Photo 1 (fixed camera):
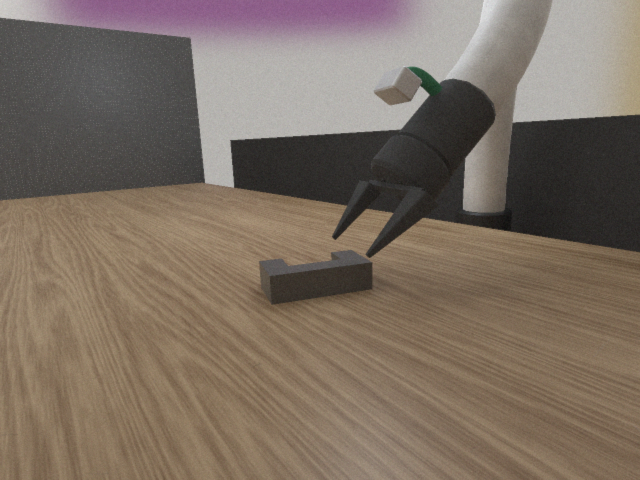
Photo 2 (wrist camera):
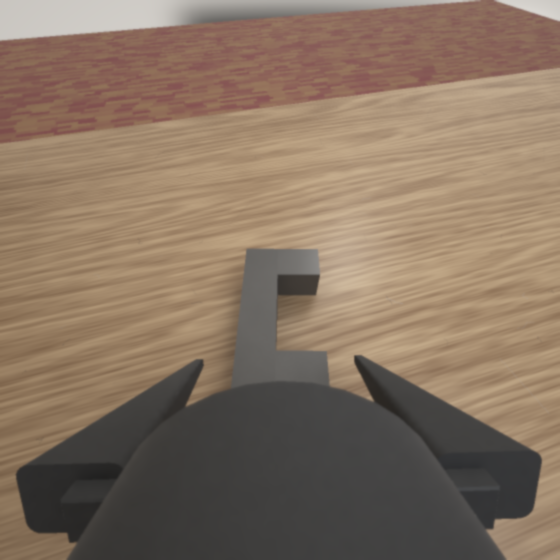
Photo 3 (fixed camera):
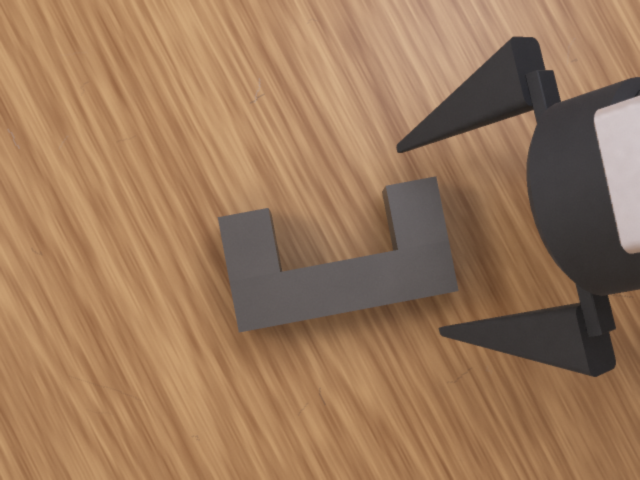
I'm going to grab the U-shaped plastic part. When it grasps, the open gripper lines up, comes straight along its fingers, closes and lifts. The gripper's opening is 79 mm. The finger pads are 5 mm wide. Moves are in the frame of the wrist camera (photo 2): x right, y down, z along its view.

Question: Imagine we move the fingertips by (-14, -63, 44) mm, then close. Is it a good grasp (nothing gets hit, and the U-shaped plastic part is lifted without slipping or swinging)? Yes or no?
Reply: No

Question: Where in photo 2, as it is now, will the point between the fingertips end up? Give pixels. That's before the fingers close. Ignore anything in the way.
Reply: (259, 249)
